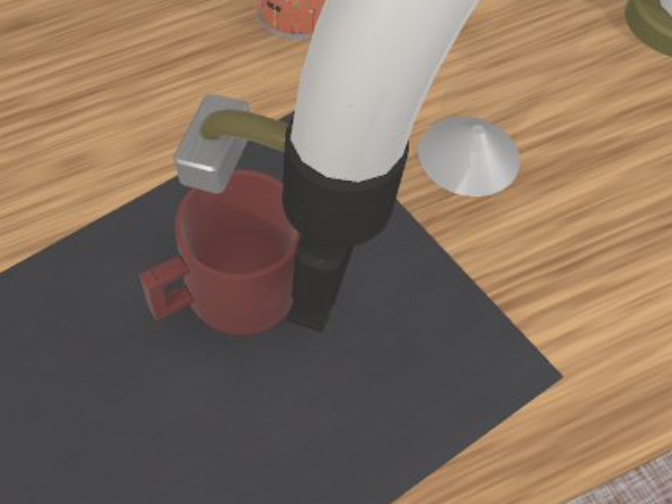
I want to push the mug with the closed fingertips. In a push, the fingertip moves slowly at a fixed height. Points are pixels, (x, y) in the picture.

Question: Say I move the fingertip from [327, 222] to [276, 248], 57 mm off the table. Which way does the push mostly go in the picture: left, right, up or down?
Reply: left

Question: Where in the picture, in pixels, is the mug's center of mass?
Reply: [232, 263]

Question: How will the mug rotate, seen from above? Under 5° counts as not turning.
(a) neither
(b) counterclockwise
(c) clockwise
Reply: c
